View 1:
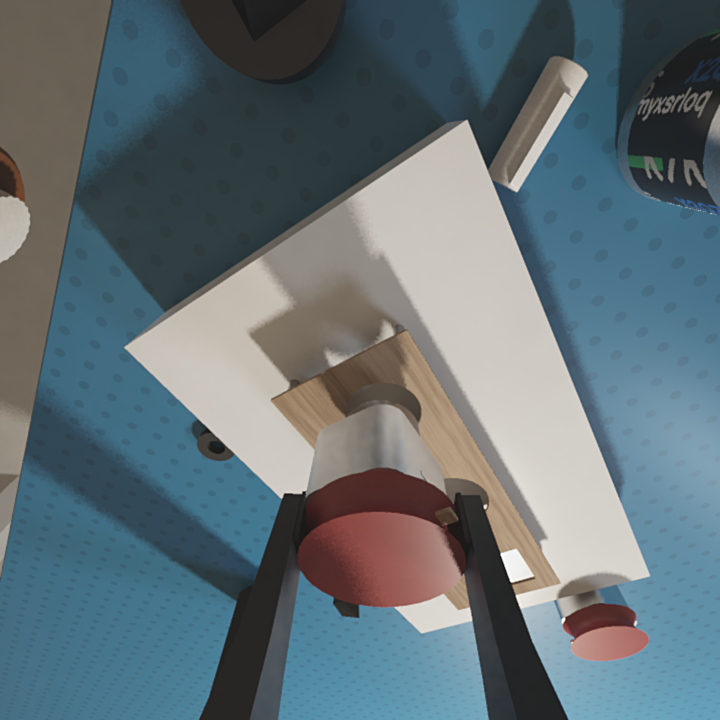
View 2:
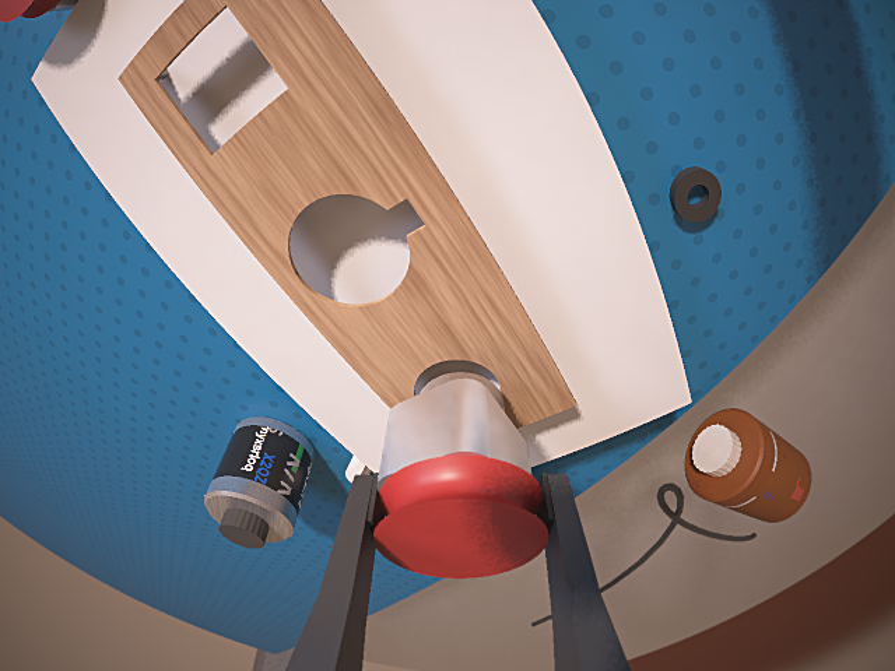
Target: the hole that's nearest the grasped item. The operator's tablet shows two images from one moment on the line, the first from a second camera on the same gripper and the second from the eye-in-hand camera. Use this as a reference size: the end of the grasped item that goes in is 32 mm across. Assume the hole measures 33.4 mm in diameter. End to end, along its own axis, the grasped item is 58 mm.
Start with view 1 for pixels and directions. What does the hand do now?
Move the grasped item 0.13 cm to the right and 0.18 cm toward the viewer. Then slide it straight in.
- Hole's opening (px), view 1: [383, 414]
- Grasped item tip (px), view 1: [380, 428]
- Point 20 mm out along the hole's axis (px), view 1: [384, 446]
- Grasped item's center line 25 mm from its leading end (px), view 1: [380, 475]
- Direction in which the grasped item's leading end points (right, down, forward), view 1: [0.05, -0.53, 0.85]
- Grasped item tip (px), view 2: [460, 403]
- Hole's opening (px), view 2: [457, 393]
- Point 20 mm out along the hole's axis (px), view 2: [456, 432]
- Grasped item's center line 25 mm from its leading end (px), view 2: [460, 455]
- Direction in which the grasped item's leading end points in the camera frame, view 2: [0.03, -0.56, 0.83]
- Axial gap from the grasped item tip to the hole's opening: 0.74 cm
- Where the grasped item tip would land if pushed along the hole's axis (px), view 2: [460, 389]
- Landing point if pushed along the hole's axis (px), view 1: [380, 417]
